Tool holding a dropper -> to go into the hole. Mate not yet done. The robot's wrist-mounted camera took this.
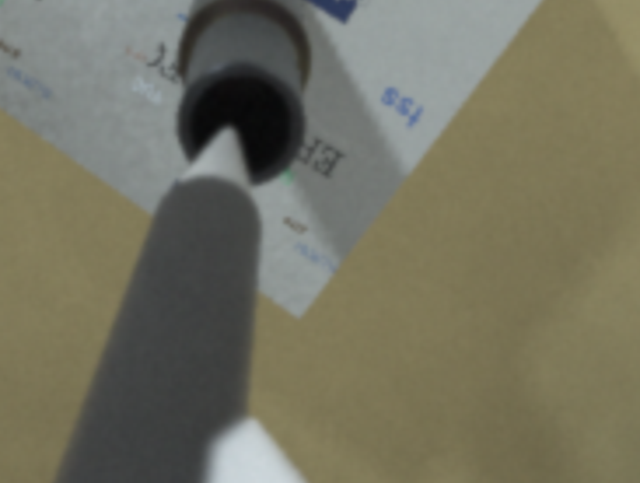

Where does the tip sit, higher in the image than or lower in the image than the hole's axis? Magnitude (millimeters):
0.0 mm
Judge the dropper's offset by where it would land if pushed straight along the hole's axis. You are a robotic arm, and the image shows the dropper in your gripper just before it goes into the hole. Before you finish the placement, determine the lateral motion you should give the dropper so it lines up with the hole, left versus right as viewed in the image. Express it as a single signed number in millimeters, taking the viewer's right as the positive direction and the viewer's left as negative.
+1.3 mm
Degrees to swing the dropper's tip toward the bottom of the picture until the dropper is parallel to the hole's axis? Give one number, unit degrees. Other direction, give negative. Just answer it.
-1.3
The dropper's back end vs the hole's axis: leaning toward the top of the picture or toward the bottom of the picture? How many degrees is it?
Up, 1.3 degrees
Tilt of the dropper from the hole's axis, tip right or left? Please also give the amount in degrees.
Right, 1.4 degrees
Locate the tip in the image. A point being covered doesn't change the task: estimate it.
x=228, y=136
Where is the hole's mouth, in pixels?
x=240, y=125
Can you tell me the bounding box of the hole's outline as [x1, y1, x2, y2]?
[188, 74, 293, 176]
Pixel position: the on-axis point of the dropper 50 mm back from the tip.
x=197, y=274
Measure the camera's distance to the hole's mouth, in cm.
16.2 cm
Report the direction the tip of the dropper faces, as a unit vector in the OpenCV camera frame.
[0.03, -0.11, 0.99]
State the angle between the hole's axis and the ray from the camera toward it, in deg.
12.5 degrees
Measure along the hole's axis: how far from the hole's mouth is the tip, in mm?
Can't tell exactly when looking along the axis: about 0 to 10 mm. A look from the side would settle it.
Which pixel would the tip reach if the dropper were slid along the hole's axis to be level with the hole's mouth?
x=228, y=126
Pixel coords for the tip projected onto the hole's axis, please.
x=240, y=135
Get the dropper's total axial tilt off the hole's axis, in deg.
1.9 degrees
